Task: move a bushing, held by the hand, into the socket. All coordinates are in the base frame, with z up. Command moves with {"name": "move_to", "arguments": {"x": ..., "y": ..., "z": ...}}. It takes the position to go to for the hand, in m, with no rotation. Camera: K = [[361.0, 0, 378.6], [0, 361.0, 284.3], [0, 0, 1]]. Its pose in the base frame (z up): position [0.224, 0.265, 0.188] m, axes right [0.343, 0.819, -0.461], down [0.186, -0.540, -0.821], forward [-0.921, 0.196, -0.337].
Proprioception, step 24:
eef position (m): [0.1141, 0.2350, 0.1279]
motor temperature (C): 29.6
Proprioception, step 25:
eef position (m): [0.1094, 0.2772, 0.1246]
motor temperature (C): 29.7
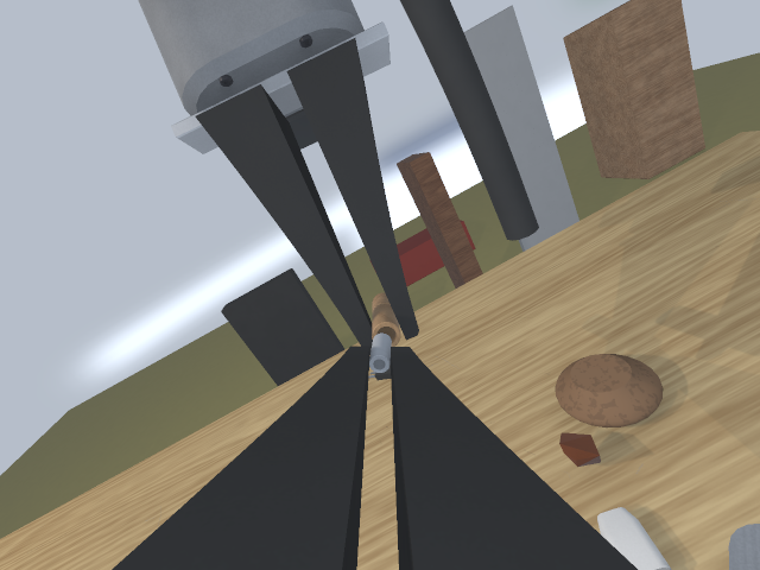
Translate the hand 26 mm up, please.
{"name": "move_to", "arguments": {"x": 0.1094, "y": 0.2772, "z": 0.1506}}

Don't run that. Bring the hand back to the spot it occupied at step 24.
{"name": "move_to", "arguments": {"x": 0.1141, "y": 0.2350, "z": 0.1279}}
